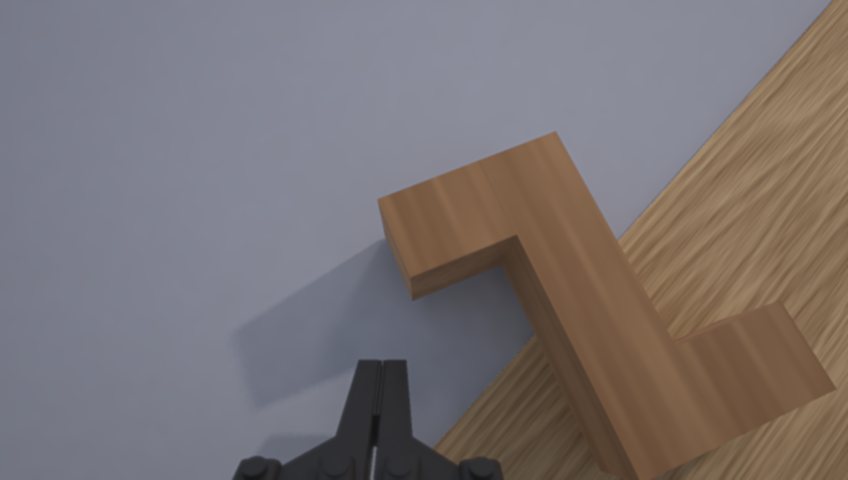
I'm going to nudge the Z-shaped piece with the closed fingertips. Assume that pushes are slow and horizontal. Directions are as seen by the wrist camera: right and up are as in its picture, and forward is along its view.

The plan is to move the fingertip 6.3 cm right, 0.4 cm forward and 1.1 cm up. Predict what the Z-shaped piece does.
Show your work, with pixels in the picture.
The push goes from (383, 375) to (630, 330).
In the picture, it goes mostly right.
The center of mass is at (578, 300).
The push's line passes below the center of mass.
Pushing right, below the center of mass, turns it counterclockwise.
Answer: It slides, and turns counterclockwise by about 20° (seen from above).

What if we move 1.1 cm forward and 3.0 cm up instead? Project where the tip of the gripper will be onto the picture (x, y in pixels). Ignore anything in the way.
(386, 254)
